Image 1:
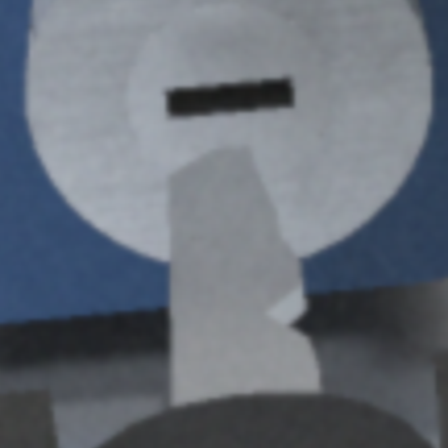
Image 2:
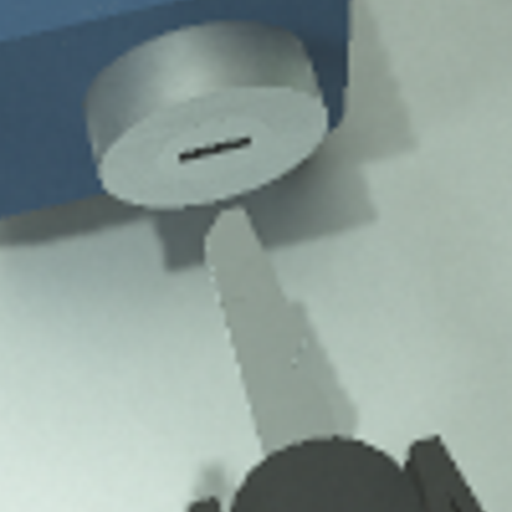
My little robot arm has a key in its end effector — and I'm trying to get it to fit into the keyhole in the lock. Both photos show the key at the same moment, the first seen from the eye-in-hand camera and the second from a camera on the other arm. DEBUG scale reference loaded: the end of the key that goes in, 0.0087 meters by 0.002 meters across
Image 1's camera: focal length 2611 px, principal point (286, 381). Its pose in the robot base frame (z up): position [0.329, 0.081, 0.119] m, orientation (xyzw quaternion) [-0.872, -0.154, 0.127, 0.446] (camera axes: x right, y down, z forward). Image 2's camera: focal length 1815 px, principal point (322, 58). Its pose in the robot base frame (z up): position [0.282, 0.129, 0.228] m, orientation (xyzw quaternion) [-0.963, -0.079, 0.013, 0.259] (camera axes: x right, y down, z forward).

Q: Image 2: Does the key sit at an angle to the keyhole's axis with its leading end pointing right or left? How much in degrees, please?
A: 0 degrees
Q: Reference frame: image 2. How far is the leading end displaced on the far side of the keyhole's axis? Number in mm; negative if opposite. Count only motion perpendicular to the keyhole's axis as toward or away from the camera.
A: 0.0
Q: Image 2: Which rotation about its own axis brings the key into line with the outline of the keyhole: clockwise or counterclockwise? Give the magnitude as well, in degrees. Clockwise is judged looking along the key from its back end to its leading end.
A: 0 degrees
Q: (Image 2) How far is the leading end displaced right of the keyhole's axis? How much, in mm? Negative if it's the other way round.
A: -0.1
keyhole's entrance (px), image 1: (229, 97)
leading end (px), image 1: (232, 160)
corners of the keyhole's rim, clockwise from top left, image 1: (164, 88), (292, 76), (295, 106), (167, 119)
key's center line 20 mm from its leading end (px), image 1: (242, 320)
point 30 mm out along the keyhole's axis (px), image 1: (243, 331)
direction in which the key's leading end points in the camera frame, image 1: [-0.05, -0.57, 0.82]
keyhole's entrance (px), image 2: (215, 149)
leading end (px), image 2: (232, 212)
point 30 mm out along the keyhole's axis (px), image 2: (280, 373)
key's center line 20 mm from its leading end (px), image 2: (277, 364)
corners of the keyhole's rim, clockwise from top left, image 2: (178, 153), (250, 135), (251, 144), (179, 162)
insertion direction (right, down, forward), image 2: [-0.28, -0.83, 0.48]
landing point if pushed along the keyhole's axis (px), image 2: (214, 149)
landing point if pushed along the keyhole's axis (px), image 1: (228, 98)
